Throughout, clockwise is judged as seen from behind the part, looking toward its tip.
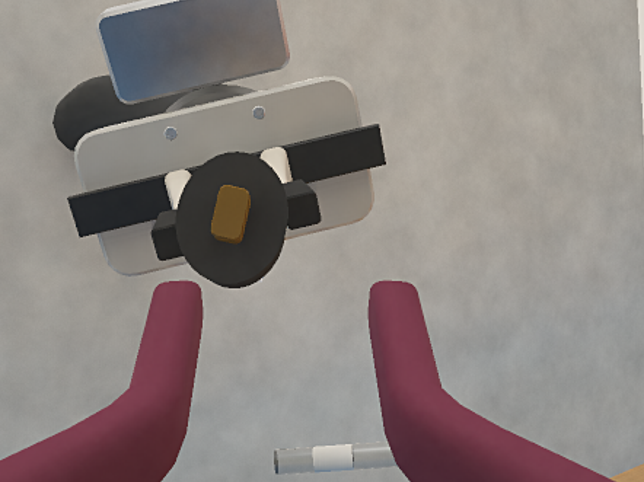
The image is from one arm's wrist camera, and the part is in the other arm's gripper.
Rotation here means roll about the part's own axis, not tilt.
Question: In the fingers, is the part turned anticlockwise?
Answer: Yes
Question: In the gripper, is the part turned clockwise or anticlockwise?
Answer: Anticlockwise
